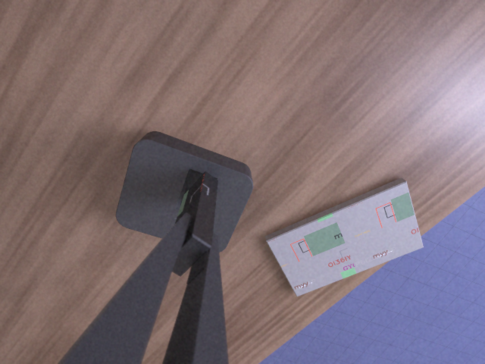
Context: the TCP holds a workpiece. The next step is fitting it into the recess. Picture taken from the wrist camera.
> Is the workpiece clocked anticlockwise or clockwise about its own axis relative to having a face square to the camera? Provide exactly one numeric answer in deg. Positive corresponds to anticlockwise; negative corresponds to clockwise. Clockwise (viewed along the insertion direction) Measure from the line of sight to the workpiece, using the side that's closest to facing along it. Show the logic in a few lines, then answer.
Across its leading end, its midline runs from (195, 183) to (206, 191)
Square to the camera, that would run from (194, 185) to (207, 188)
So it's rolled about 27° clockwise
Answer: -27
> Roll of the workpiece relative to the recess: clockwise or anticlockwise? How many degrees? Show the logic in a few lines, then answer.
Across its leading end, its midline runs from (195, 183) to (206, 191)
Matched to the recess, that would run from (194, 185) to (207, 189)
So it's rolled about 19° clockwise
Answer: clockwise, 19°
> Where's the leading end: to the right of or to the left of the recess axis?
right
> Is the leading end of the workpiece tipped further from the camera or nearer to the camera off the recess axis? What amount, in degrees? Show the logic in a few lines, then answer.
If it were straight, the workpiece would be seen about 25° from end-on
It's seen about 28° from end-on
Its rear end leans 28 - 25 = 3° further from the camera, so its leading end points nearer to the camera
Answer: nearer, 3°
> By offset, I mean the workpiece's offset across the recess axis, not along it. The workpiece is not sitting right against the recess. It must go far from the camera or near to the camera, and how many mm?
Far from the camera, by 5.3 mm.
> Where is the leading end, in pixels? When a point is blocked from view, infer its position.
(201, 187)
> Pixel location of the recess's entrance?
(195, 193)
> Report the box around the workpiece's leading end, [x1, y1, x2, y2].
[185, 171, 216, 202]
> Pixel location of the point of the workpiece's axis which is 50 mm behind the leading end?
(188, 247)
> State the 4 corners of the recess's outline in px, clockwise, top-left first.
(191, 173), (212, 180), (199, 213), (179, 207)
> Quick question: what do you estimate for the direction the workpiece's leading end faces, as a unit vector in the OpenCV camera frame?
[-0.04, -0.44, 0.90]
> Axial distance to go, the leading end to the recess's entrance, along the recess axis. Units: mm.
1.5 mm
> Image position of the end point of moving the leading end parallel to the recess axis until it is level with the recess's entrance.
(201, 186)
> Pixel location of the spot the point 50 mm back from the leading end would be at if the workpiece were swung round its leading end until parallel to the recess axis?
(188, 242)
